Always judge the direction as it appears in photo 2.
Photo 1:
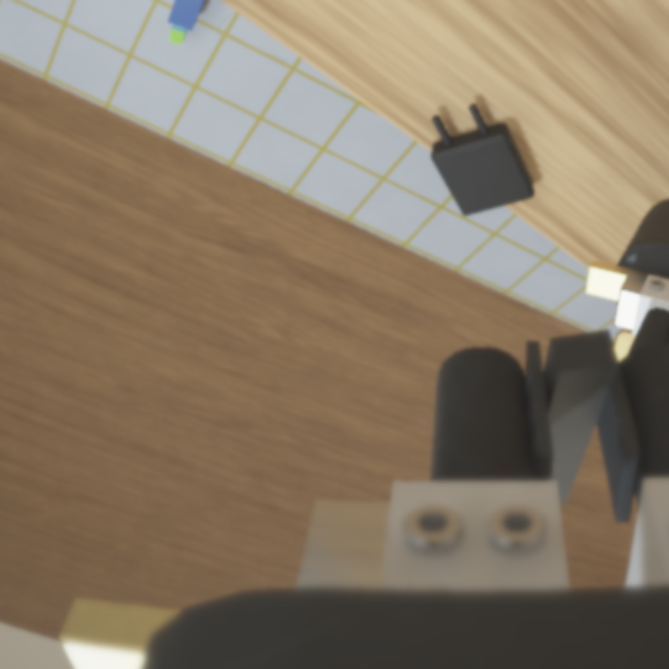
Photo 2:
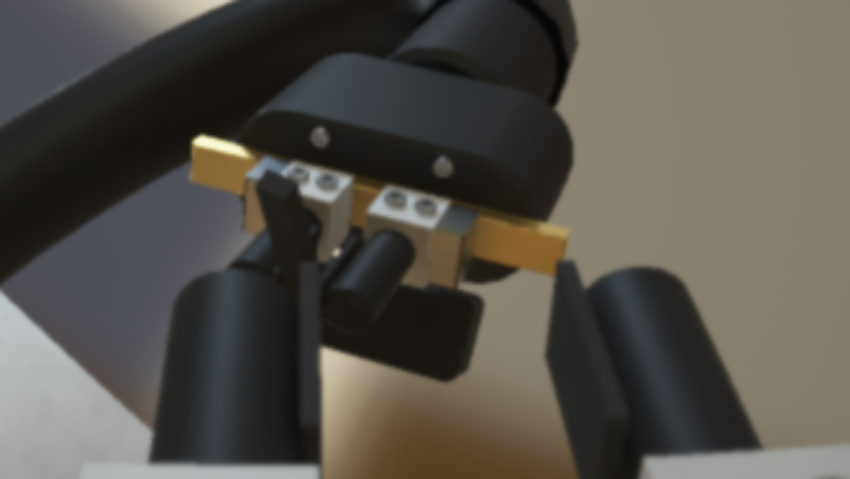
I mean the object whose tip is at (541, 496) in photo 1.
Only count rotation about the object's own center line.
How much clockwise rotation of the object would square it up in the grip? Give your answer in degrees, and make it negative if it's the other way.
-10
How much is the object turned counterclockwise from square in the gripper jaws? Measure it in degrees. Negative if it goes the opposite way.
-10
